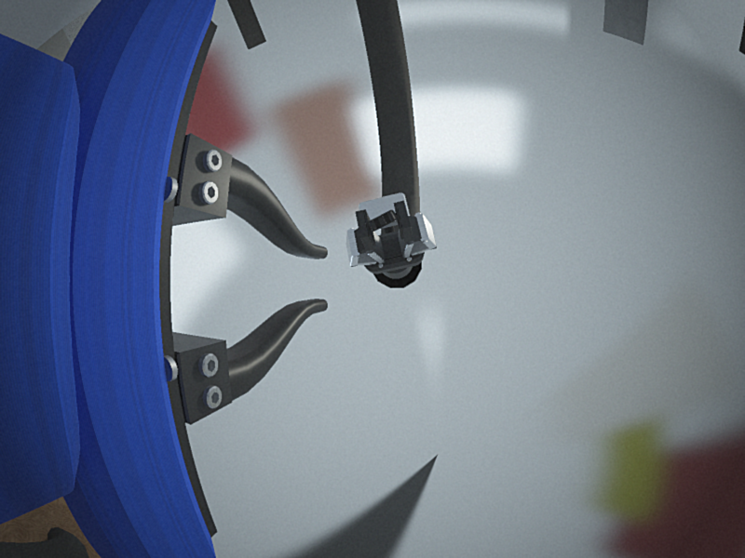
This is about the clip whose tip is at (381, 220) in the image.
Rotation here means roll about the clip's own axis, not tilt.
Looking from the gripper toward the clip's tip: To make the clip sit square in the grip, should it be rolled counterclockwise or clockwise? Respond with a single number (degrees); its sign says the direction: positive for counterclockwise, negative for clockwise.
+15
